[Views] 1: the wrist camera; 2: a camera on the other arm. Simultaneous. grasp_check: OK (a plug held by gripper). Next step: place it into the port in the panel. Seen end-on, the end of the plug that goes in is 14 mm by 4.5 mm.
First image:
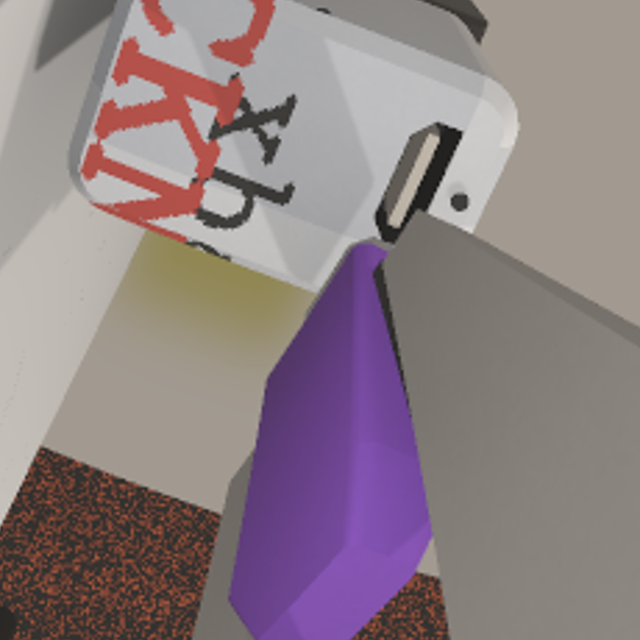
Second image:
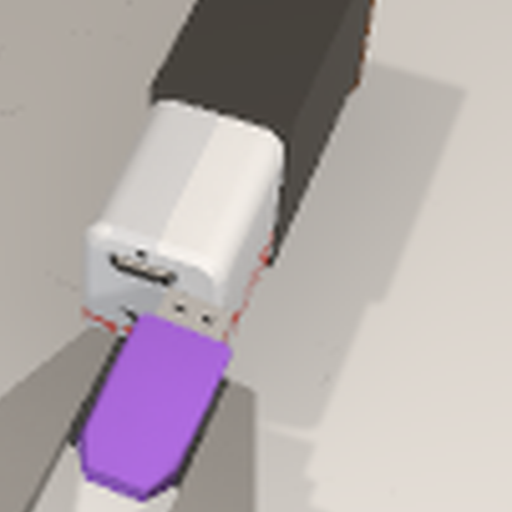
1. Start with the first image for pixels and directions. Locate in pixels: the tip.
[344, 287]

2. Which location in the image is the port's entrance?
[414, 184]

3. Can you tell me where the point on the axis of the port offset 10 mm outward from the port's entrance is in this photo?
[421, 223]

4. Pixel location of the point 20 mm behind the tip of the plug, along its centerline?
[342, 393]

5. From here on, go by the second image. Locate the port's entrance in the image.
[141, 270]

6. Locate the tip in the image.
[199, 305]

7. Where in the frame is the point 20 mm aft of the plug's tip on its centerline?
[164, 380]

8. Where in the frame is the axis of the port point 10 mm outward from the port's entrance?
[123, 307]

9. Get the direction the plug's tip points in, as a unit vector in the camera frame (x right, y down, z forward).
[0.35, -0.78, 0.51]

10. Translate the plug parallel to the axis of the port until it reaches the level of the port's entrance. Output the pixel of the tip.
[203, 298]

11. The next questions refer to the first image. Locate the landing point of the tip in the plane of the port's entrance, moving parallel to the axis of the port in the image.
[344, 279]

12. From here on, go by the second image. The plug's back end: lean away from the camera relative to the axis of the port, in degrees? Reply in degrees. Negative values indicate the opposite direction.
0

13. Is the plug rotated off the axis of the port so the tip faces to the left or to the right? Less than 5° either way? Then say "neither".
neither

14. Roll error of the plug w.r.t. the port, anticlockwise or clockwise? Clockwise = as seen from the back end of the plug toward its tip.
clockwise

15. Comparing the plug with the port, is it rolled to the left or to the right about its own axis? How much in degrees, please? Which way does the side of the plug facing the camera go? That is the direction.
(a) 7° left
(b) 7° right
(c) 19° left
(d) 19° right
b
